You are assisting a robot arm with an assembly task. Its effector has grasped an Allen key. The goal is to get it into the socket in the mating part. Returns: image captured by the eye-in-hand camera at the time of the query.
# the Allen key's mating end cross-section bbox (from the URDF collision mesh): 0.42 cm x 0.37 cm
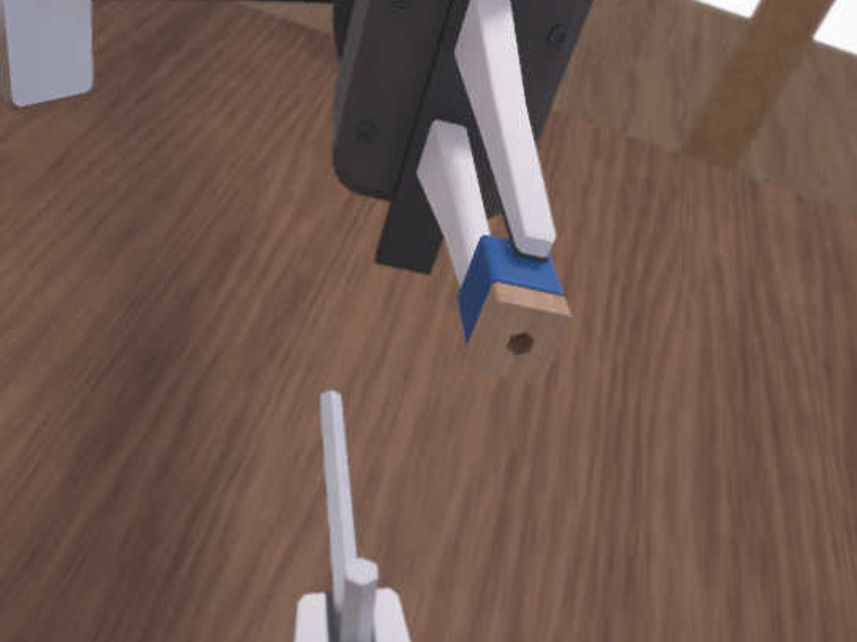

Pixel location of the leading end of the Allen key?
(330, 398)

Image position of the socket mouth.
(520, 344)

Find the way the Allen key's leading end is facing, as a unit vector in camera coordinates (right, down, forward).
[-0.04, -0.72, 0.69]

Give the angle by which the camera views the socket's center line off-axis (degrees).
35°

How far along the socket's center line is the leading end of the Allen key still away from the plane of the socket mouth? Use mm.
0.3 mm

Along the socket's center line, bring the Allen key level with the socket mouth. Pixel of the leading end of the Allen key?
(330, 397)

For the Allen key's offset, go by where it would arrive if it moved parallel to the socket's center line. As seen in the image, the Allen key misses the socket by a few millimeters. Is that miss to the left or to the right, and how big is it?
To the left, 33.2 mm

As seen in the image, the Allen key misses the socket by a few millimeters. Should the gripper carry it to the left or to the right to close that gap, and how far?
To the right, 33.2 mm

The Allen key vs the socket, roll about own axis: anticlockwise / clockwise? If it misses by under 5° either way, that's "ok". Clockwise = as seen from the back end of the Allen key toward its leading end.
anticlockwise

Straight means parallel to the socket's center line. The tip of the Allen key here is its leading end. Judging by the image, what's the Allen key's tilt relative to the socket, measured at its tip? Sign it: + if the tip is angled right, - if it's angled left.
-3°

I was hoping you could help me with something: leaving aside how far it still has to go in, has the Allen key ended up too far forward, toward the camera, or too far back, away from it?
back

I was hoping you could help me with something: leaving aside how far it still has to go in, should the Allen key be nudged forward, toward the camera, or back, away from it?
forward

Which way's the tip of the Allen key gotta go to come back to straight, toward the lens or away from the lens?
Away

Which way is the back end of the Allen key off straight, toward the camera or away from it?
Away from the camera, by 2°.
